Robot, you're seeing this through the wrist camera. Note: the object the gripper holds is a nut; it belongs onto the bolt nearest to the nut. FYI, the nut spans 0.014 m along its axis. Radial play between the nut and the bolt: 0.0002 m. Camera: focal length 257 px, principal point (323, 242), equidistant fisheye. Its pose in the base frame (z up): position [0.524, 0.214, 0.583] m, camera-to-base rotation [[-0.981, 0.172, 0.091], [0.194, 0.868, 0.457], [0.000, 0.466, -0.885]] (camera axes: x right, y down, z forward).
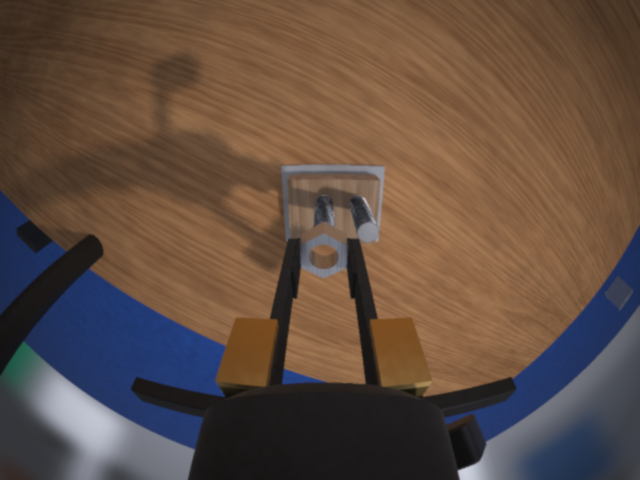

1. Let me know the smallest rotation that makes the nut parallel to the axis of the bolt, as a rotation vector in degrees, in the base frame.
[3, -2, 0]
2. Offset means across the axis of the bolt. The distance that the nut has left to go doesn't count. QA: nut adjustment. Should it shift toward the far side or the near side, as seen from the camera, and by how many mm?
Far side, 4.0 mm
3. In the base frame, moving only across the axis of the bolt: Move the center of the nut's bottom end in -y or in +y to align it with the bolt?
+y
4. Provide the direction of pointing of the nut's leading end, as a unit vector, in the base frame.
[-0.03, -0.06, -1.00]
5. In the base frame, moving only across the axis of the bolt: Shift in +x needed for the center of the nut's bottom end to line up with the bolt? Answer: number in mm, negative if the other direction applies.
+0.7
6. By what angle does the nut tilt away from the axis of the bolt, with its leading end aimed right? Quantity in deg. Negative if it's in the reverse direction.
+1
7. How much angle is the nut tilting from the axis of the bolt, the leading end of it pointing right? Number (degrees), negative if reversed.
+1
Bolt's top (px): (324, 232)
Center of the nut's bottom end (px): (324, 244)
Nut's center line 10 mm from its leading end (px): (323, 253)
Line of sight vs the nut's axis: 32°
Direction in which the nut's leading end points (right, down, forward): [0.02, -0.52, 0.85]
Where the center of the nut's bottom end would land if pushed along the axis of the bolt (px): (324, 227)
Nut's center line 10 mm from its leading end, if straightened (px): (324, 252)
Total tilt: 4°
